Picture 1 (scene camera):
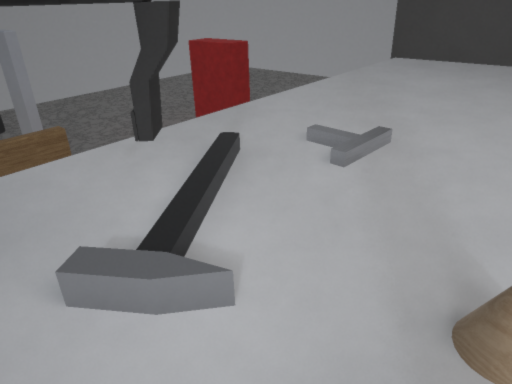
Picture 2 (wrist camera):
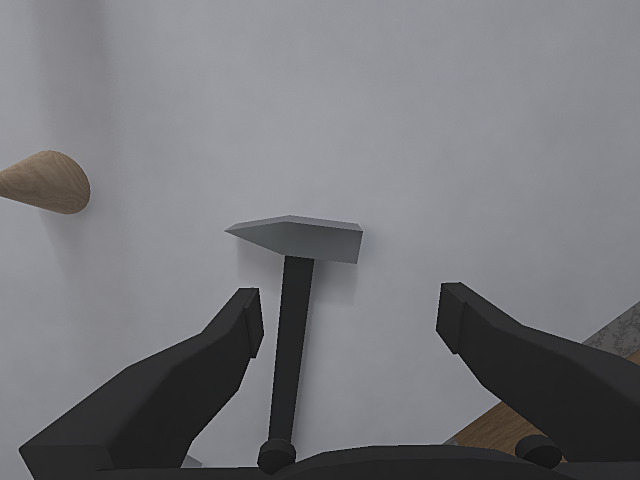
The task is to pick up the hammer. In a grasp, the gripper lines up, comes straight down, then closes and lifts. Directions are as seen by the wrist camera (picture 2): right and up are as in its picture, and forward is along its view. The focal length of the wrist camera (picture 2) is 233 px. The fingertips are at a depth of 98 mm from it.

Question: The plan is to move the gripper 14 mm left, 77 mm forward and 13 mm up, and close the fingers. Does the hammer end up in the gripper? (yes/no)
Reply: no
